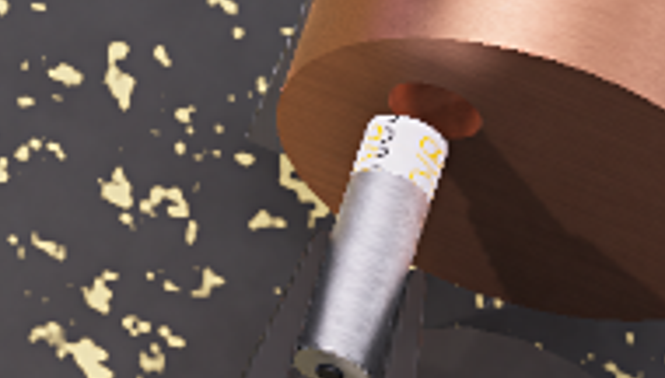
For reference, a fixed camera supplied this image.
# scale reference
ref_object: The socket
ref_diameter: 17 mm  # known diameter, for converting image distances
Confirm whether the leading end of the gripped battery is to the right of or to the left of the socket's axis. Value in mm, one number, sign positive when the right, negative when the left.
-3.0

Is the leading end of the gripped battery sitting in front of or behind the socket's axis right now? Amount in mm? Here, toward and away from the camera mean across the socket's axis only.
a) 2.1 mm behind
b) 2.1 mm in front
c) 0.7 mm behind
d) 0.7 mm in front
b

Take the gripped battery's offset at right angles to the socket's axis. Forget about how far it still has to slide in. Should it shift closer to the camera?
No

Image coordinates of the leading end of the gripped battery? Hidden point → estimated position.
[407, 136]

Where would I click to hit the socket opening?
[434, 110]

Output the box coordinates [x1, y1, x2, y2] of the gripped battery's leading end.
[368, 113, 447, 160]

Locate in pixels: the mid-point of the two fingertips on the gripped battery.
[367, 257]

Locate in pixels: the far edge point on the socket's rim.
[427, 133]

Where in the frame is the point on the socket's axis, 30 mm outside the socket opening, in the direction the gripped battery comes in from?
[392, 246]

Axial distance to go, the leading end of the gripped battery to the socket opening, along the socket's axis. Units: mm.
8.5 mm

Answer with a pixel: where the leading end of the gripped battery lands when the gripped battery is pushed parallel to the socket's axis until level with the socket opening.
[419, 99]

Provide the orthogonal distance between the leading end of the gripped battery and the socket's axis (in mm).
3.7
